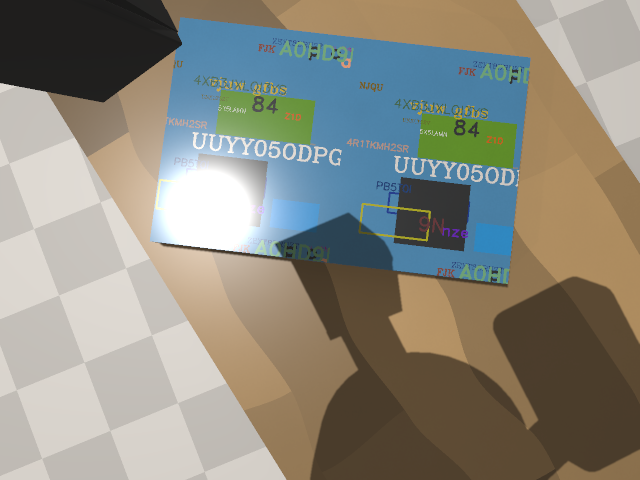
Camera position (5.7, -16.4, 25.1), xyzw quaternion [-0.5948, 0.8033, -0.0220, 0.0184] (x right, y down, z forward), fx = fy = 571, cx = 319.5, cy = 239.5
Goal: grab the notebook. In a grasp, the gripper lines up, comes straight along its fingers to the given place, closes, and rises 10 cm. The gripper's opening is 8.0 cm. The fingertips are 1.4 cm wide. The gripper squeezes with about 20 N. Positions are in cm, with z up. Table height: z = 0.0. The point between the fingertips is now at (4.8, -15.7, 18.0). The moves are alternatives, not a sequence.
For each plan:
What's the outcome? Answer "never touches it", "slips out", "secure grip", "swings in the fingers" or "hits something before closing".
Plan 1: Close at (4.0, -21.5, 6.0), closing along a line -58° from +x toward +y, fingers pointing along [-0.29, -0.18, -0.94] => never touches it
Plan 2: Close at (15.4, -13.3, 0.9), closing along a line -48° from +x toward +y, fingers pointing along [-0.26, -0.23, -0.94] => slips out
